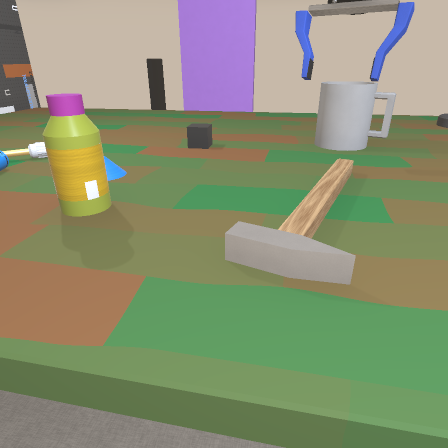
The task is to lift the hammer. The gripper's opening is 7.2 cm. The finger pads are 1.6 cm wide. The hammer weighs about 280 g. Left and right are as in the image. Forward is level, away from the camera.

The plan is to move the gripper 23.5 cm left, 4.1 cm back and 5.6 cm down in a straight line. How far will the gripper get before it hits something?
All the way
